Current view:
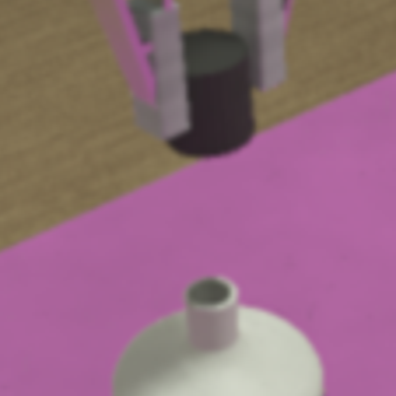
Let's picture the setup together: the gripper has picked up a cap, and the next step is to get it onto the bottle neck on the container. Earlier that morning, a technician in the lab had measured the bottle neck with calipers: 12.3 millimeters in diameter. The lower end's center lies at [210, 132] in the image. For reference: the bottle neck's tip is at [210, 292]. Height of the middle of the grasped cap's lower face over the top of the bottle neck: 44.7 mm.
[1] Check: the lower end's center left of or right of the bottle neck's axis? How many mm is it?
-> Right, 2.4 mm
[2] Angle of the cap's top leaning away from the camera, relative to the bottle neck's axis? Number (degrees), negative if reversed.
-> -2
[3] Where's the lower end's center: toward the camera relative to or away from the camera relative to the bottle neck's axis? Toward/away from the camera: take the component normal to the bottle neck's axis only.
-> Toward
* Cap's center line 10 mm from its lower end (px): [205, 91]
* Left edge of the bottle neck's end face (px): [183, 294]
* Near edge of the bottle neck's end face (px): [211, 309]
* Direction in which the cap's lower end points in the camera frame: [0.10, 0.83, 0.55]
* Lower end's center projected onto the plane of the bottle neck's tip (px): [221, 300]
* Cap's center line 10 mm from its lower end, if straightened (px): [207, 90]
